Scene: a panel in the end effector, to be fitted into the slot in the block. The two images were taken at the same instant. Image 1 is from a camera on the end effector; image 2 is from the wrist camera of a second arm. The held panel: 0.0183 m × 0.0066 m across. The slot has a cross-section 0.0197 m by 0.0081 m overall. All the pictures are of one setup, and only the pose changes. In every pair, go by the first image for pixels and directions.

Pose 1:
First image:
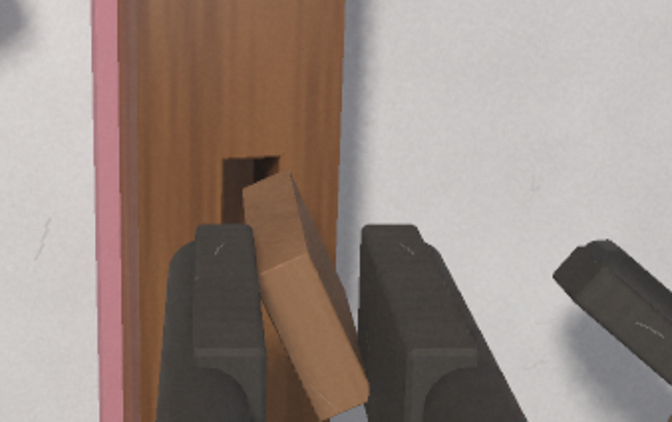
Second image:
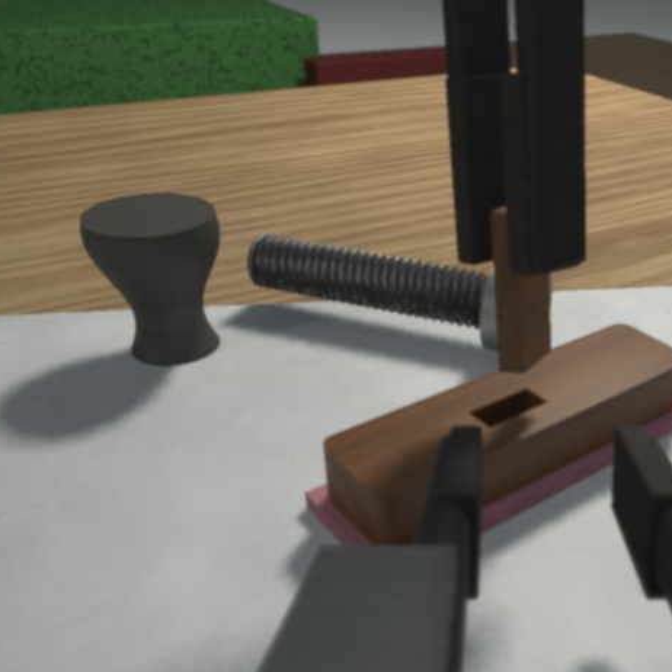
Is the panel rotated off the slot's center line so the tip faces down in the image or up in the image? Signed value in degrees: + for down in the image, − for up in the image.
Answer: 3.0
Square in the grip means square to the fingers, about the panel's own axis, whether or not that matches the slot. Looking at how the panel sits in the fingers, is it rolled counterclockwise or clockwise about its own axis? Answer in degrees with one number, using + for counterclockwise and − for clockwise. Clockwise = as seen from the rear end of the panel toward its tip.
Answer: 25.0
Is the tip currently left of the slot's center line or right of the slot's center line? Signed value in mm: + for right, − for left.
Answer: 2.3
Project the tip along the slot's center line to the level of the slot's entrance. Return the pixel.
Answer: (267, 207)
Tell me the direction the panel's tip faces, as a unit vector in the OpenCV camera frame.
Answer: [0.00, -0.28, 0.96]
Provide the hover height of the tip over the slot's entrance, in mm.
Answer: 13.9 mm

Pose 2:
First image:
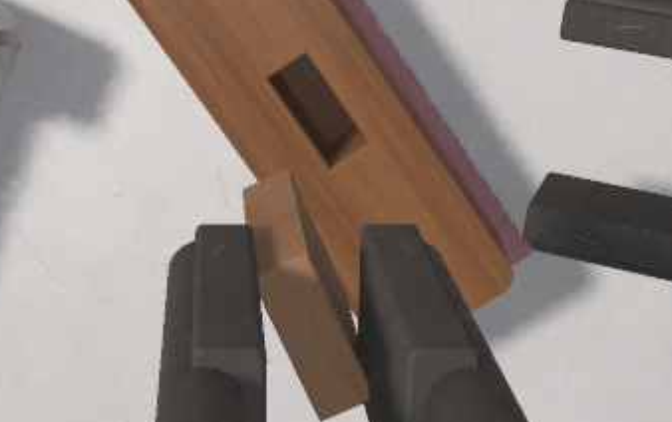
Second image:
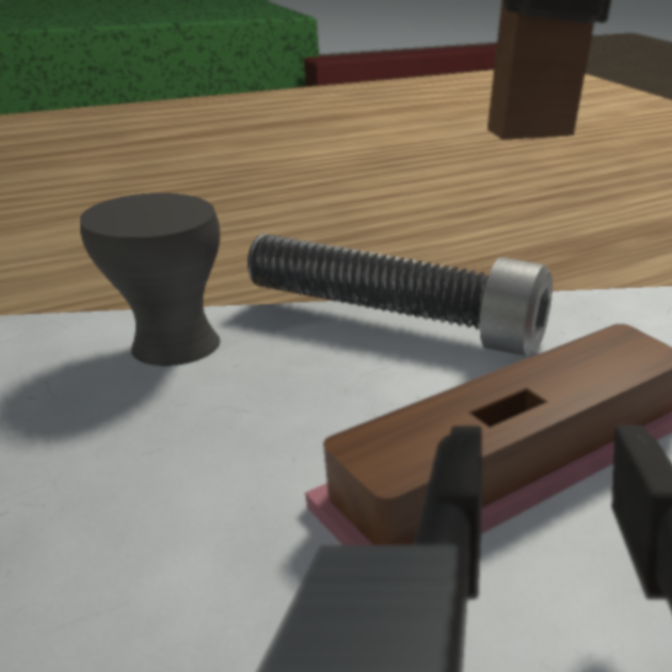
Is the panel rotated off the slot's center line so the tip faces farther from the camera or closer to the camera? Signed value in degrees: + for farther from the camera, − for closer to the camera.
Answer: 3.8
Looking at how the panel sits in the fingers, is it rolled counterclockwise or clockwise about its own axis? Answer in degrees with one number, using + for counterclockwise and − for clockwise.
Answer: 25.1
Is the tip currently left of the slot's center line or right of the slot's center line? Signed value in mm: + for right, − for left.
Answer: -4.2
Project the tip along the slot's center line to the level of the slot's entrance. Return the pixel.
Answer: (294, 104)
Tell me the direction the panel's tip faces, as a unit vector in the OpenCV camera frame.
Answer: [0.00, -0.28, 0.96]
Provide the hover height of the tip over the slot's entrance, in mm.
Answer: 67.8 mm

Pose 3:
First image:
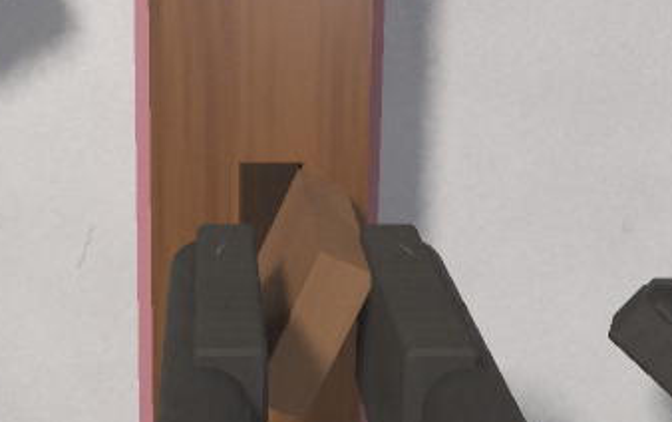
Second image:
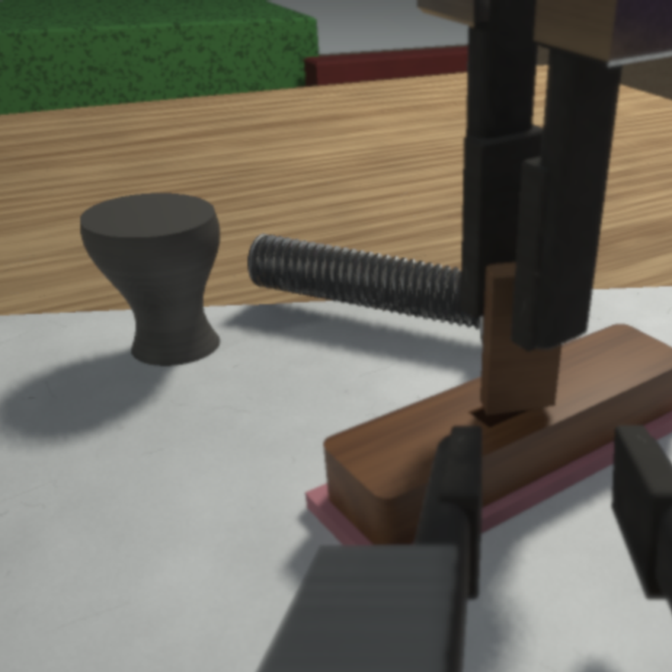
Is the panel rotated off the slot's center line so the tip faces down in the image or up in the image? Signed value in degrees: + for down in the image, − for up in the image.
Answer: -1.5
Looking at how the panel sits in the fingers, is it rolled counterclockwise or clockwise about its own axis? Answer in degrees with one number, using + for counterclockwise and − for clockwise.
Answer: -23.8
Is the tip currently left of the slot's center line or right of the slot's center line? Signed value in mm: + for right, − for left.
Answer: 2.8
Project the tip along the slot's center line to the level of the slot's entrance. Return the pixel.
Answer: (292, 234)
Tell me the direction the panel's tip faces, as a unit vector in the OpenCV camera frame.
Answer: [0.00, -0.28, 0.96]
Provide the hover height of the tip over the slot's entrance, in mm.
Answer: 2.3 mm

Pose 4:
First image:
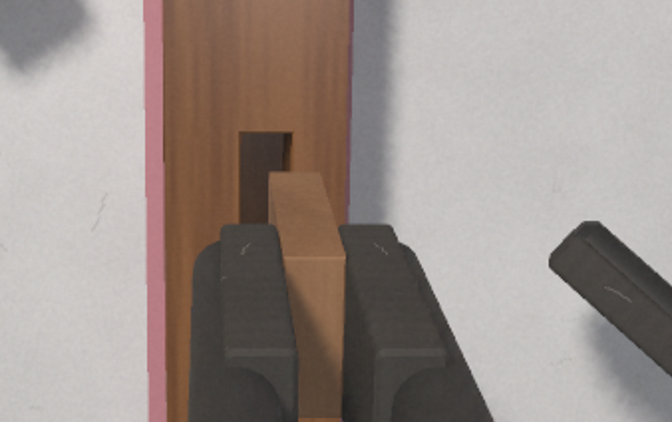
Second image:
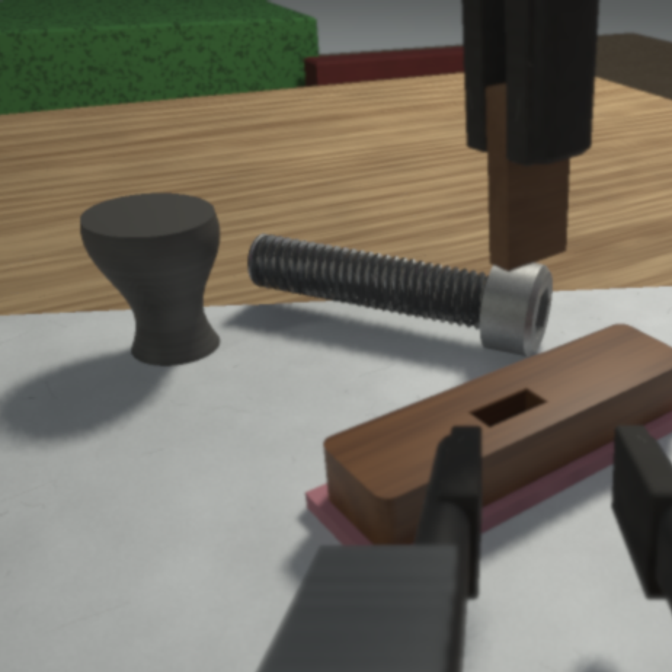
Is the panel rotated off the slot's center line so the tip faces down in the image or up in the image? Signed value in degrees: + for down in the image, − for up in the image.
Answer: -2.6
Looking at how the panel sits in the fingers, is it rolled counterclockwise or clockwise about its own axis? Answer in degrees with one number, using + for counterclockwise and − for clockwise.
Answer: 0.0
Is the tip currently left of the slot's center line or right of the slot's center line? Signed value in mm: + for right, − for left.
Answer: 0.2
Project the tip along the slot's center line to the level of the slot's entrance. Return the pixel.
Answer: (267, 178)
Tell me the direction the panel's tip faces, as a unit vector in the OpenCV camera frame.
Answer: [0.00, -0.28, 0.96]
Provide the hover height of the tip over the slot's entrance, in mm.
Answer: 40.6 mm
